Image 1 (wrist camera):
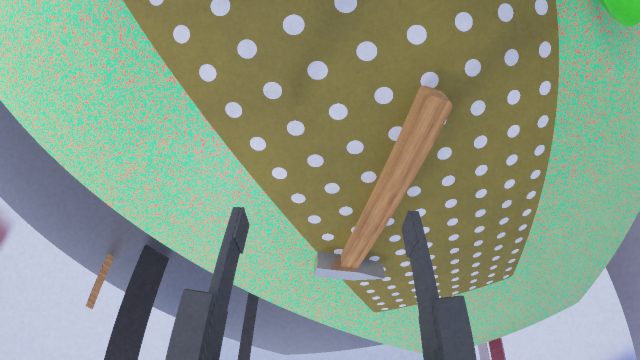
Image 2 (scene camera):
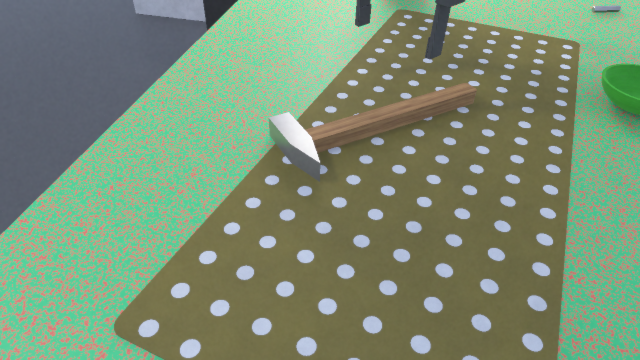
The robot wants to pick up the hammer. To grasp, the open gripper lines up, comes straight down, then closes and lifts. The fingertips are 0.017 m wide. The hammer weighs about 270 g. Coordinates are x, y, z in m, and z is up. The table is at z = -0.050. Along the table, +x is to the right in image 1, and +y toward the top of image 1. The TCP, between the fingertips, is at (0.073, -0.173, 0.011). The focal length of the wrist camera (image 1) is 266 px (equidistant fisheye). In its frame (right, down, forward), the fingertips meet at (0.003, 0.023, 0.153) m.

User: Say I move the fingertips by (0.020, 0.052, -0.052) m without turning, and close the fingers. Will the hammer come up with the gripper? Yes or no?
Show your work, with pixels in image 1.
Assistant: Open fingertips: (283, 94) and (432, 101)
Their height above the table: 0.009 m
Way in: a finger hits the hammer at (440, 98).
Answer: No

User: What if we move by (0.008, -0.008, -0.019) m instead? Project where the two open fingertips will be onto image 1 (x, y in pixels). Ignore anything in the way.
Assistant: (267, 202) and (408, 205)

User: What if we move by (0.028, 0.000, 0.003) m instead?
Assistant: (291, 222) and (447, 223)

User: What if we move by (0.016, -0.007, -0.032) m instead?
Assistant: (281, 186) and (415, 189)

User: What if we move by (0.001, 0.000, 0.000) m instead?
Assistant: (249, 216) and (406, 219)

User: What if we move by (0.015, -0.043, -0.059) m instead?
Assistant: (288, 194) and (397, 196)

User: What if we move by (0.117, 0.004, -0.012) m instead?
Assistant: (436, 200) and (538, 199)

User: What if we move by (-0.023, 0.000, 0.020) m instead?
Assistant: (203, 240) and (370, 248)

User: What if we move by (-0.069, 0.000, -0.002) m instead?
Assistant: (156, 206) and (289, 214)
